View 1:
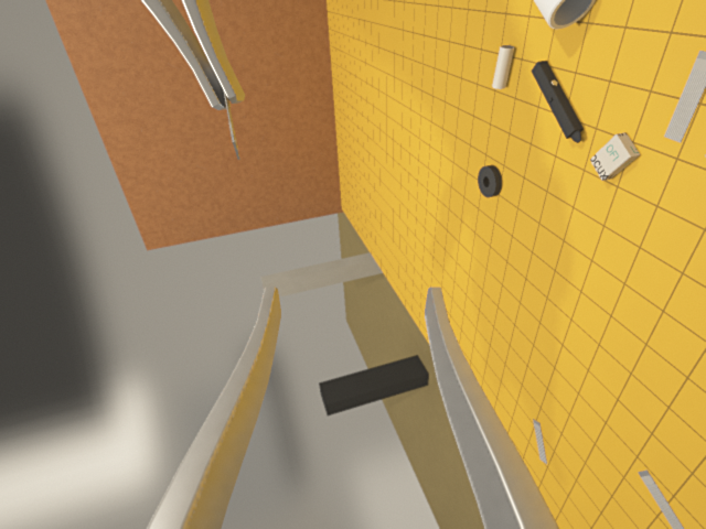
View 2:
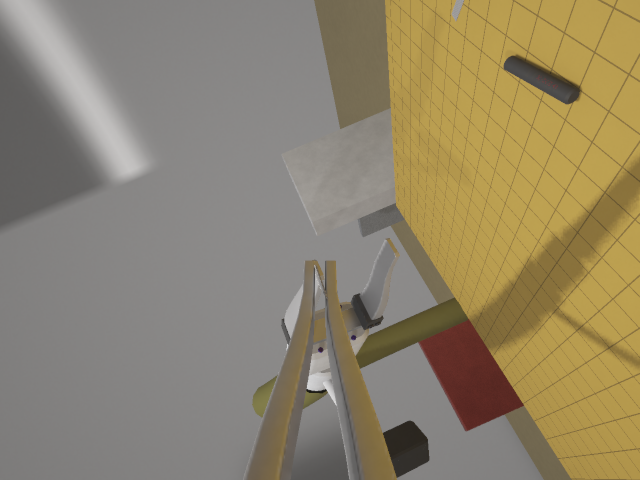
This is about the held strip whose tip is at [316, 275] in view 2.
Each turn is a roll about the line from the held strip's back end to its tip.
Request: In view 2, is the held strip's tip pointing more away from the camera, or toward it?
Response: away
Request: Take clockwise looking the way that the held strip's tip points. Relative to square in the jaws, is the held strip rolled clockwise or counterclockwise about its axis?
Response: counterclockwise
